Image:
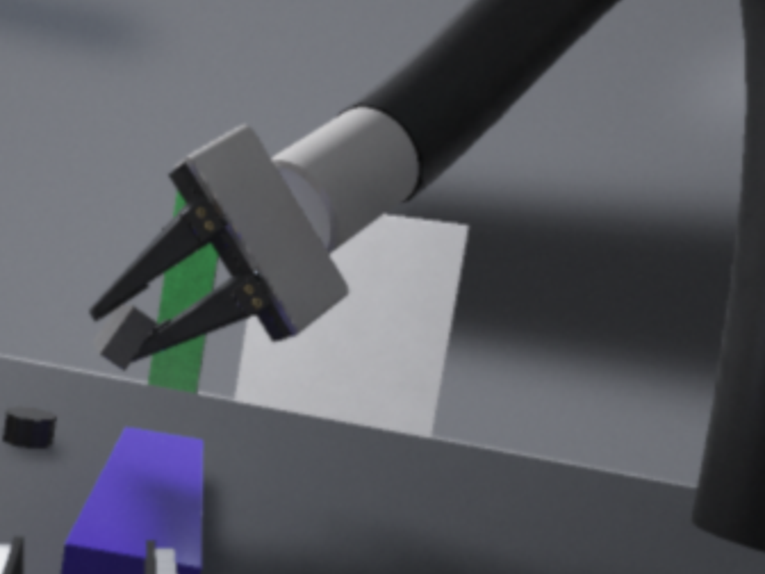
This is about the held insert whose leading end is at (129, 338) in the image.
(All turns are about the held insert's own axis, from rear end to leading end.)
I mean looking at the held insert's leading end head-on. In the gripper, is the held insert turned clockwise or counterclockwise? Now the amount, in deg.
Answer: Counterclockwise, 22°
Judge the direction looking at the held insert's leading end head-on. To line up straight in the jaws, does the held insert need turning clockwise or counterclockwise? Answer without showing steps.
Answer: Clockwise
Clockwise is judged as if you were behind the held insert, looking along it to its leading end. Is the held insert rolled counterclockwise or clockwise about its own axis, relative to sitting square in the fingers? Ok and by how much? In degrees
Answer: Clockwise, 22°
